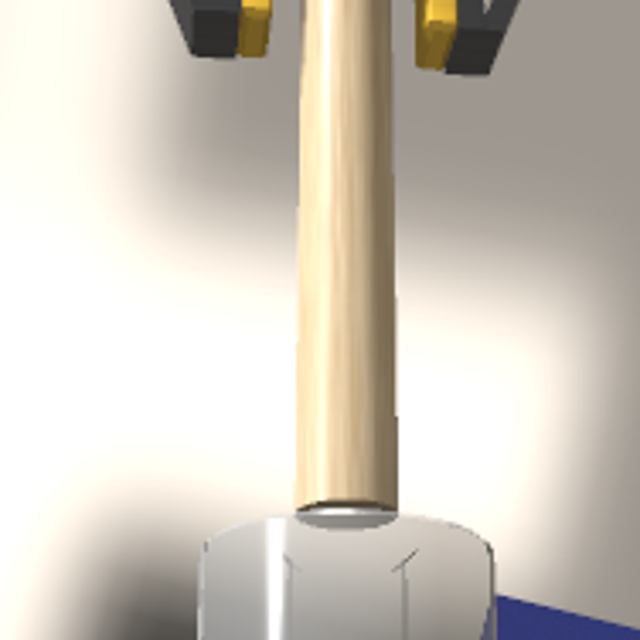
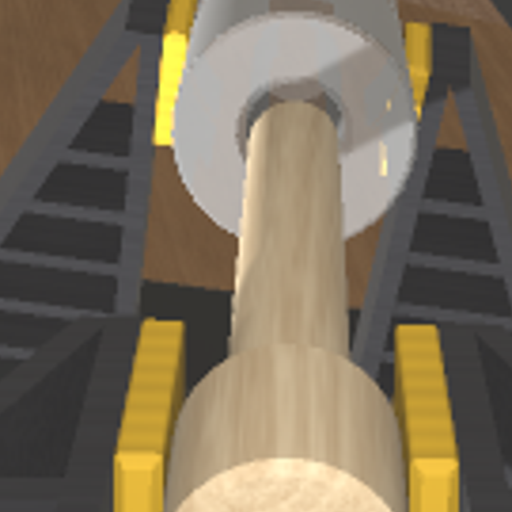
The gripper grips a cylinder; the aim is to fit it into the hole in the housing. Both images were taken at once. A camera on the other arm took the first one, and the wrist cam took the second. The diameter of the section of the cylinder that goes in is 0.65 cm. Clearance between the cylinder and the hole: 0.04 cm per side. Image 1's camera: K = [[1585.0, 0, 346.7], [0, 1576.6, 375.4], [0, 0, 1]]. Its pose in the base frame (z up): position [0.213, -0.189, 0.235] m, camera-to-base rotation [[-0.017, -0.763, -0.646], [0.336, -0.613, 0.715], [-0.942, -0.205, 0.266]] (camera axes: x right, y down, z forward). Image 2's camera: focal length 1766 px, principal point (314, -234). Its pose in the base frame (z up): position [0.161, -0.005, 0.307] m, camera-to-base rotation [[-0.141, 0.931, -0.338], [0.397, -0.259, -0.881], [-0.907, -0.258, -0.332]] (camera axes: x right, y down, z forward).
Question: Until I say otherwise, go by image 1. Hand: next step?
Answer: It's lined up and straight, so slide it straight in.
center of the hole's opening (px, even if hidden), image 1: (347, 551)
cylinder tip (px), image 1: (346, 514)
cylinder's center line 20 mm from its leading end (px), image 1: (346, 230)
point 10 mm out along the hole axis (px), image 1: (347, 401)
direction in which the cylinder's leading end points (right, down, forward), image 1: [0.00, 0.92, -0.38]
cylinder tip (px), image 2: (294, 144)
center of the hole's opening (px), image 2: (294, 133)
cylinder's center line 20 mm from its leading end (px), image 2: (291, 259)
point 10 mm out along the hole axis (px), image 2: (293, 183)
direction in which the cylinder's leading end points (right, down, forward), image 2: [0.00, -0.13, 0.99]
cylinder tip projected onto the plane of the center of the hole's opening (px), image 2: (294, 133)
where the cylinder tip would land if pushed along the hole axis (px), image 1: (346, 551)

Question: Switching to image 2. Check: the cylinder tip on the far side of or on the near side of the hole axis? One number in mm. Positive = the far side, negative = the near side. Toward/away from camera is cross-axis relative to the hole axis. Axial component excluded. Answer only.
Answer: 0
